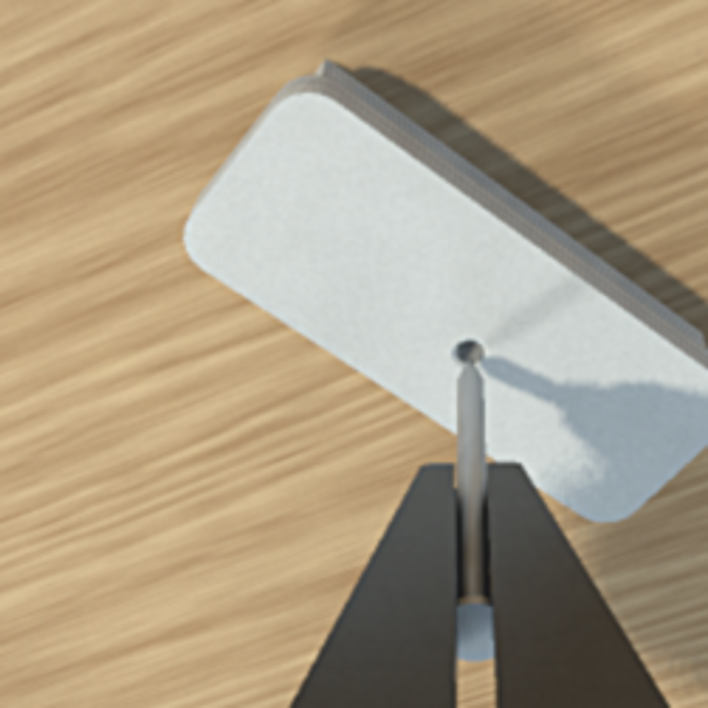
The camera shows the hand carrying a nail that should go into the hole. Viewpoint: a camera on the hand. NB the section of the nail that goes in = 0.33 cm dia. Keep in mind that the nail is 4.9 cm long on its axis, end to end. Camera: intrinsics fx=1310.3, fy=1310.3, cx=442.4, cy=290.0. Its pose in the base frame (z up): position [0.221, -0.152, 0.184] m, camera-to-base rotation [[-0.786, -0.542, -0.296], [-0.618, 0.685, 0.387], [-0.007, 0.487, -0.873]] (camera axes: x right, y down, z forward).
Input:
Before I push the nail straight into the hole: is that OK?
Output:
Yes. It's lined up and straight, so slide it straight in.
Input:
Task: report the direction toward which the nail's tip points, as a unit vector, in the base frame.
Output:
[0.00, 0.00, -1.00]
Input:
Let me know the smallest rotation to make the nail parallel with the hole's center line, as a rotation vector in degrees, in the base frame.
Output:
[0, 0, 0]
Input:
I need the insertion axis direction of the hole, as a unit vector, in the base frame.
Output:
[0.00, 0.00, -1.00]
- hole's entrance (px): (470, 354)
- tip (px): (470, 360)
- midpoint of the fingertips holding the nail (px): (471, 479)
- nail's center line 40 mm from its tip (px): (473, 570)
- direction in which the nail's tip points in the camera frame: [0.01, -0.48, 0.87]
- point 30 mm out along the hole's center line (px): (473, 500)
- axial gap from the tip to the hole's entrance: 1 mm
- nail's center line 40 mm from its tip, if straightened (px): (474, 571)
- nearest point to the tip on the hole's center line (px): (470, 359)
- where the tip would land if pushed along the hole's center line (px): (469, 355)
